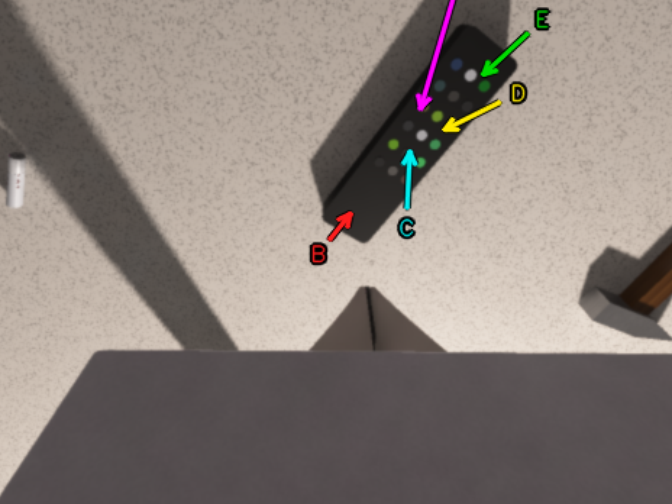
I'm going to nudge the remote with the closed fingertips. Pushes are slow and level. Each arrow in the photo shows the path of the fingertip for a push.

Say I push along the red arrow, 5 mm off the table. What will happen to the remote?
It slides along with almost no turn.
